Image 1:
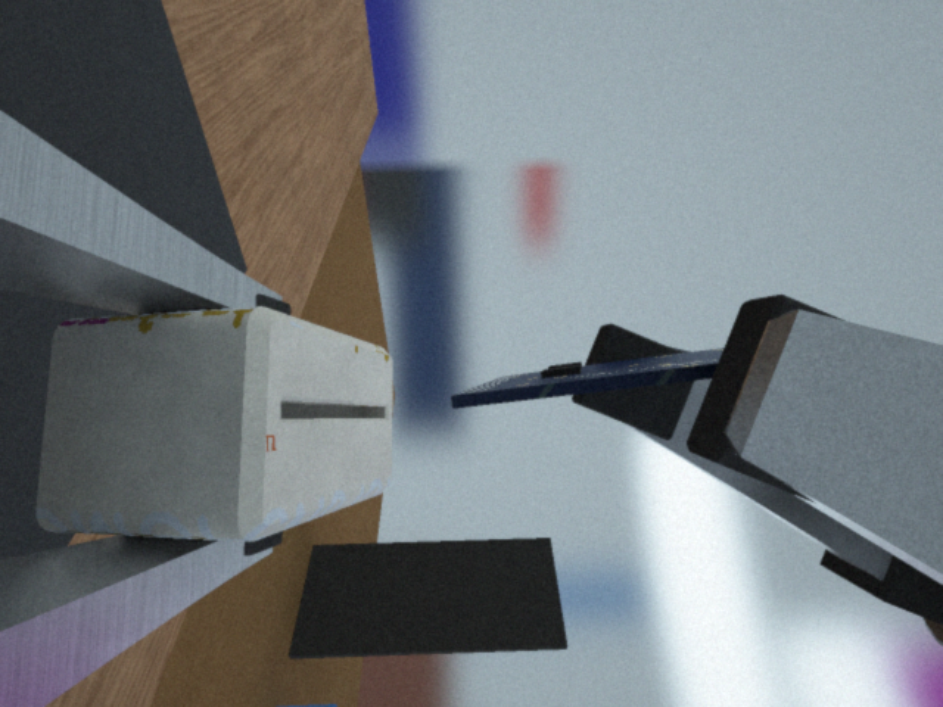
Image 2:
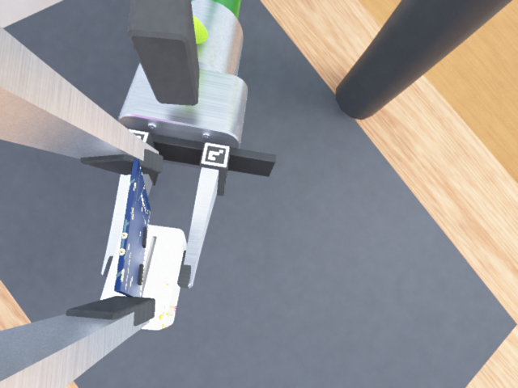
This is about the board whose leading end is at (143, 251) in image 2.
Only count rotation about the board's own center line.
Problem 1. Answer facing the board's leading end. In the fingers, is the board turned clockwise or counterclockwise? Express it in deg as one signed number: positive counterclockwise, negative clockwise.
1
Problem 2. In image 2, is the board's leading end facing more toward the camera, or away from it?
Away
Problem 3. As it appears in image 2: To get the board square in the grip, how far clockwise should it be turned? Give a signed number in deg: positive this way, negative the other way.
-1
